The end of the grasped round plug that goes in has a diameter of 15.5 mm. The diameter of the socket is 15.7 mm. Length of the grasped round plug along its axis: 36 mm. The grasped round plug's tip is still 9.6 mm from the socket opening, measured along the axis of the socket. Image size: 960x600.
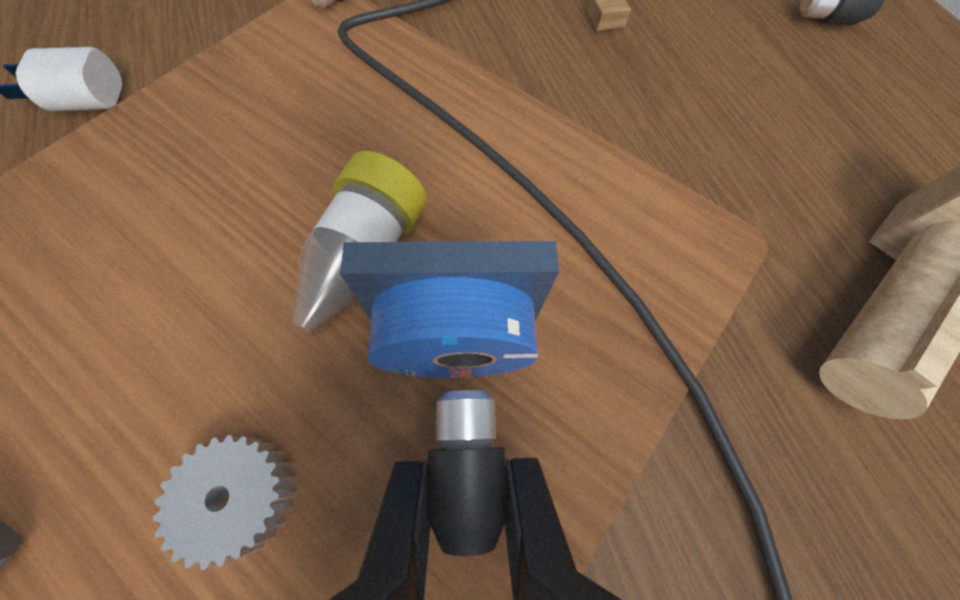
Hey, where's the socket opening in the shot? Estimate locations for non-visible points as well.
(465, 360)
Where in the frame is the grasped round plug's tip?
(465, 392)
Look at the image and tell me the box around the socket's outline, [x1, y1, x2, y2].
[437, 353, 492, 366]
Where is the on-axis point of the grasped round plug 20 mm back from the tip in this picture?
(466, 474)
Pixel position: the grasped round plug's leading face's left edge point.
(444, 393)
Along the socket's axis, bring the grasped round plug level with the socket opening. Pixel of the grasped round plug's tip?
(464, 357)
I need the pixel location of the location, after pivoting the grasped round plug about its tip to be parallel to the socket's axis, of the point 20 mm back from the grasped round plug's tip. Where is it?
(466, 474)
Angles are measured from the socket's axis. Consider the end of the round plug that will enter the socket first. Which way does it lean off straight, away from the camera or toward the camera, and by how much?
Toward the camera, 4°
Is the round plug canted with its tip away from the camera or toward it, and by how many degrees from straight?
Tip toward the camera, 4°
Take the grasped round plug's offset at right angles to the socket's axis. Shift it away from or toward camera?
Away
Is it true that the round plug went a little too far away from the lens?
No
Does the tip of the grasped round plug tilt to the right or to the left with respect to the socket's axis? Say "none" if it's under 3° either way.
none
